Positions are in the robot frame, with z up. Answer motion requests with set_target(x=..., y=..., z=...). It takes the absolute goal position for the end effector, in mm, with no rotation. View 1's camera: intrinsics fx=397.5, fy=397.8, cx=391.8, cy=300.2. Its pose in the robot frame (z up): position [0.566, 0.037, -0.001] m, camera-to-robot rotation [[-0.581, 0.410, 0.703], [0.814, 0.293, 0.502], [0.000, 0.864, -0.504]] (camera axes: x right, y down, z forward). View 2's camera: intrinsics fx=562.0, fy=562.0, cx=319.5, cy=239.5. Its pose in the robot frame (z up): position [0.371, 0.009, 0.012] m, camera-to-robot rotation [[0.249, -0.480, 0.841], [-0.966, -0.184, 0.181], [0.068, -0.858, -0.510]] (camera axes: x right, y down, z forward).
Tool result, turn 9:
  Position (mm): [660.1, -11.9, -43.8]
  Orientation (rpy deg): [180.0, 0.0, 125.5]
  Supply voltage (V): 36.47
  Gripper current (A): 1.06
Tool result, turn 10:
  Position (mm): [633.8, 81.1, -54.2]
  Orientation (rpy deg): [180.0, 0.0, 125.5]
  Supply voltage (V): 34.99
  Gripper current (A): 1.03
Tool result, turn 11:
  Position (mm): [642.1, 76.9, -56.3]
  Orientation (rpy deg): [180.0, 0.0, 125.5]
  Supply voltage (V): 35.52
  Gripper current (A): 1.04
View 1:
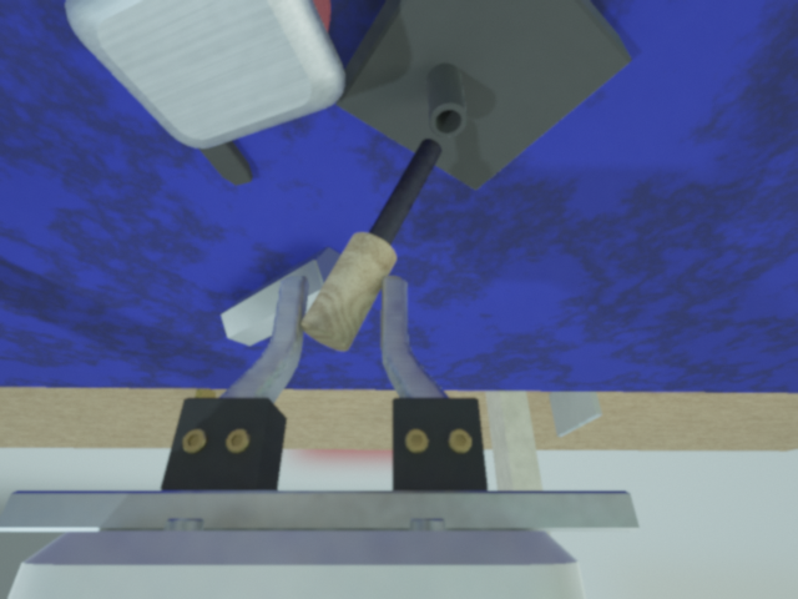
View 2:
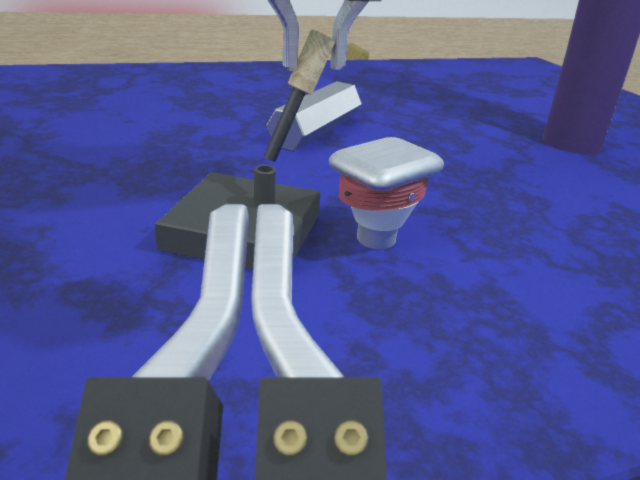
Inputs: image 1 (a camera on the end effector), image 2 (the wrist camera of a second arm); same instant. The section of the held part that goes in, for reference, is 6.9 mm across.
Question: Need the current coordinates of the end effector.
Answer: [642.1, 76.9, -56.3]
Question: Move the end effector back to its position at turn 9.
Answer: set_target(x=660.1, y=-11.9, z=-43.8)
